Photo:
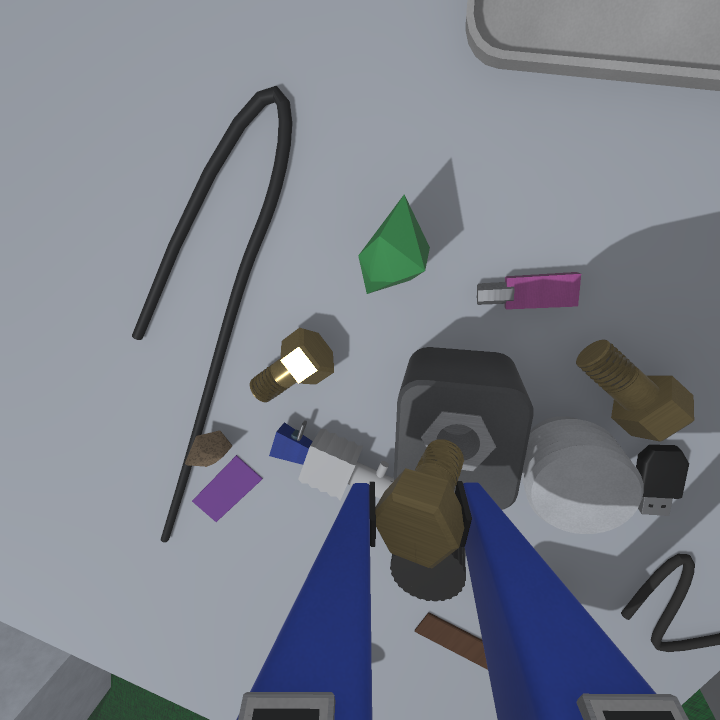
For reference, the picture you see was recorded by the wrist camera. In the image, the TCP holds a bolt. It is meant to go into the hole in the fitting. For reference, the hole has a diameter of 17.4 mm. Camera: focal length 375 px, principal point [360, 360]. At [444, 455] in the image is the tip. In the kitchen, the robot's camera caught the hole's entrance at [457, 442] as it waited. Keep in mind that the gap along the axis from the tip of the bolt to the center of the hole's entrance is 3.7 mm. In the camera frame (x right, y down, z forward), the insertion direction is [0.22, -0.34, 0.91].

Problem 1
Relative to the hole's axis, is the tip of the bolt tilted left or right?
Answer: Right
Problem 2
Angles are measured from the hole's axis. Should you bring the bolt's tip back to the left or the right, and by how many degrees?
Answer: The left, 12°
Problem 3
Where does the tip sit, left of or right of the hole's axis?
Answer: Left
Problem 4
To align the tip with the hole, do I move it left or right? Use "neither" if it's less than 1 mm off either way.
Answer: Right
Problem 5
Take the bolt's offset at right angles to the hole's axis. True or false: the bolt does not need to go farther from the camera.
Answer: True
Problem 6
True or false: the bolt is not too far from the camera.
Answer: False
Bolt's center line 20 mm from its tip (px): [431, 486]
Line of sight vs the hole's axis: 32 degrees
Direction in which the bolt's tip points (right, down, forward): [0.43, -0.34, 0.84]
